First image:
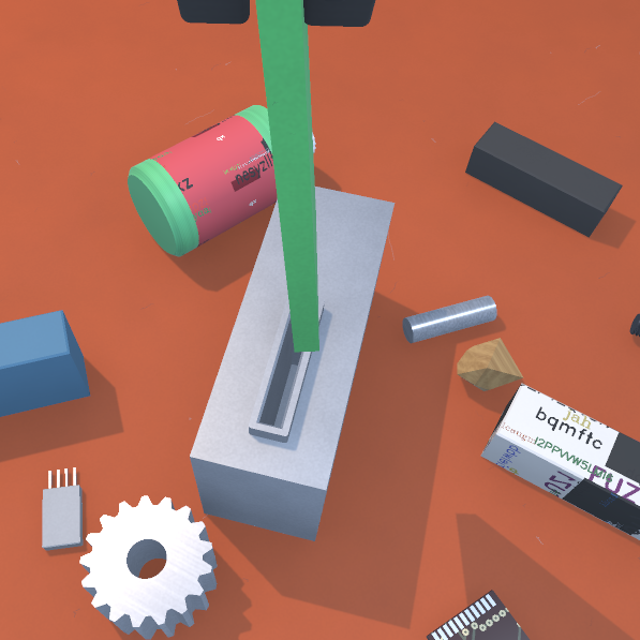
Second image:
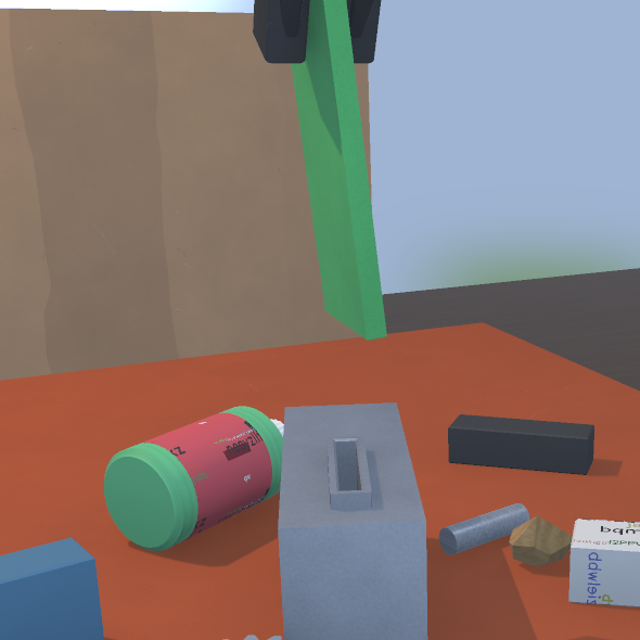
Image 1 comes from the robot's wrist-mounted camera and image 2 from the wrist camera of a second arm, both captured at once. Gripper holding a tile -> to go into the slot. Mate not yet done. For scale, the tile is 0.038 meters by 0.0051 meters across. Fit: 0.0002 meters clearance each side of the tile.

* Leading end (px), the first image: (305, 277)
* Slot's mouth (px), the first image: (288, 359)
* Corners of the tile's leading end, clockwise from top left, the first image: (293, 212), (316, 211), (319, 351), (294, 352)
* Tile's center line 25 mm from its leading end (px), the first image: (299, 195)
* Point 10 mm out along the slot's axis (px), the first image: (289, 340)
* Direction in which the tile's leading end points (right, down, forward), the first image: [0.07, 0.48, 0.87]
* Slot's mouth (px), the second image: (347, 462)
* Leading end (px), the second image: (354, 323)
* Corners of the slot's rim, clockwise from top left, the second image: (335, 439), (355, 438), (361, 489), (339, 490)
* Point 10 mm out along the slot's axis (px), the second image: (346, 427)
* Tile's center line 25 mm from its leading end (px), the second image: (341, 225)
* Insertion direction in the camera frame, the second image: [-0.01, 0.95, 0.31]
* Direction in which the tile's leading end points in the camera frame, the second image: [0.09, 0.94, 0.33]
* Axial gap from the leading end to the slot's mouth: 37.9 mm
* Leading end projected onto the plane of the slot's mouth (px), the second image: (359, 462)
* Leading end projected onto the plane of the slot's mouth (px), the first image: (299, 363)
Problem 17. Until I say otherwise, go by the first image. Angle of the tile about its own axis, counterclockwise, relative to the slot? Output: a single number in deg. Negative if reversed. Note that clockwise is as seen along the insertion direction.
14
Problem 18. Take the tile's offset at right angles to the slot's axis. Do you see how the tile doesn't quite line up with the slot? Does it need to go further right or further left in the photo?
It needs to go further left.
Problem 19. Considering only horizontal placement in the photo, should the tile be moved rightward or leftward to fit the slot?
It should be moved leftward.
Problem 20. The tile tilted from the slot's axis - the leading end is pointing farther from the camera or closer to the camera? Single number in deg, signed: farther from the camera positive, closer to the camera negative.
-1
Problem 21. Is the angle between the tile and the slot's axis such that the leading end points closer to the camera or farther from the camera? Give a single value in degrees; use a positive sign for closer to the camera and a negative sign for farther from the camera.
1
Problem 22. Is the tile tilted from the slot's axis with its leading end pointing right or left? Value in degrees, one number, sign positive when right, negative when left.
5
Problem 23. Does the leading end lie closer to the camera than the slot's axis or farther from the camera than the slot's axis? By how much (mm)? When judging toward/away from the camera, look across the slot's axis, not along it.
0.8 mm closer
